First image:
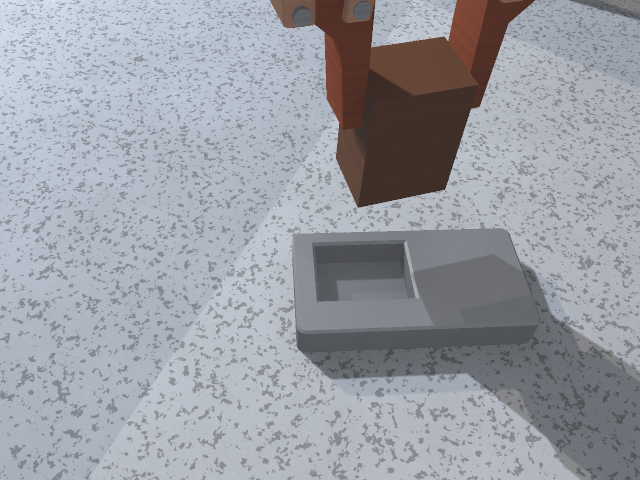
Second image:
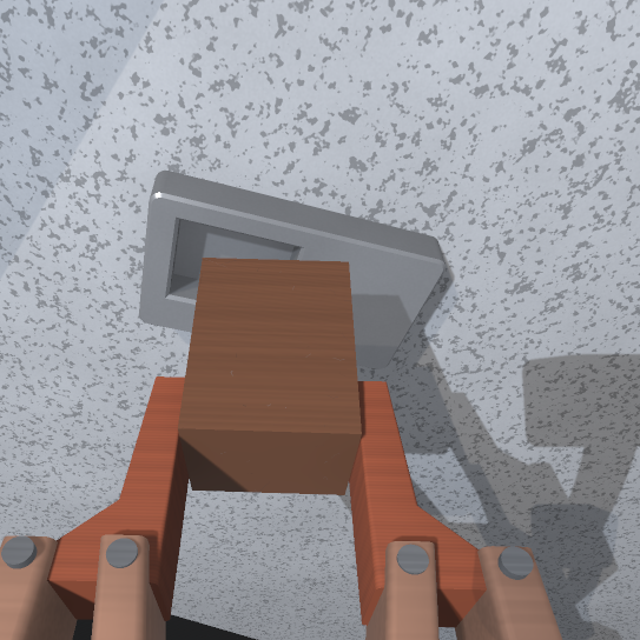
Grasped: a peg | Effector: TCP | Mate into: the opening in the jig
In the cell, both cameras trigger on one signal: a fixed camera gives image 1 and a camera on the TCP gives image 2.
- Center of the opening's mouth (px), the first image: [363, 269]
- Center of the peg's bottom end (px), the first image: [389, 173]
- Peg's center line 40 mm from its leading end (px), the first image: [408, 80]
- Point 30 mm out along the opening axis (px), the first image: [371, 211]
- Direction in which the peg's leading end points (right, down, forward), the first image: [-0.05, 0.60, 0.80]
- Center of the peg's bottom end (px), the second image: [274, 299]
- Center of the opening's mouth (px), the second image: [232, 274]
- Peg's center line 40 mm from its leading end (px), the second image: [269, 444]
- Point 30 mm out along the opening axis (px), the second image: [225, 345]
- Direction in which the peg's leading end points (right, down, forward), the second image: [0.03, -0.83, 0.55]
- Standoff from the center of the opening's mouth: 30.4 mm
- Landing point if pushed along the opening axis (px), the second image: [275, 227]
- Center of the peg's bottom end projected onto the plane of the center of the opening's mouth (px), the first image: [380, 233]
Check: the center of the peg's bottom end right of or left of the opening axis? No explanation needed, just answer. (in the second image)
Right
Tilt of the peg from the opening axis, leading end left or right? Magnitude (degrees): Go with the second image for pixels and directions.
0°
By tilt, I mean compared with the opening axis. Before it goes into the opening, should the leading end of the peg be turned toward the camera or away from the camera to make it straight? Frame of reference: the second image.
away
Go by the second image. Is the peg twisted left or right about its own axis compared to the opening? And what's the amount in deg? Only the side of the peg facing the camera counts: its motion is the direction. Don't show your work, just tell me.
Left, 13°
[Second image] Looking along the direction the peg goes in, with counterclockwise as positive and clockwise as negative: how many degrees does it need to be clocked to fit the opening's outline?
-13°
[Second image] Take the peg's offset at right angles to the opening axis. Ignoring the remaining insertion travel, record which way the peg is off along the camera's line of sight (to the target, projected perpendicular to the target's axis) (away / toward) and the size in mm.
Toward, 16.1 mm
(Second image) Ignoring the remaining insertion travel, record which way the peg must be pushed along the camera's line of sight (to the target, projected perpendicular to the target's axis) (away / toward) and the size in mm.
Away, 16.1 mm
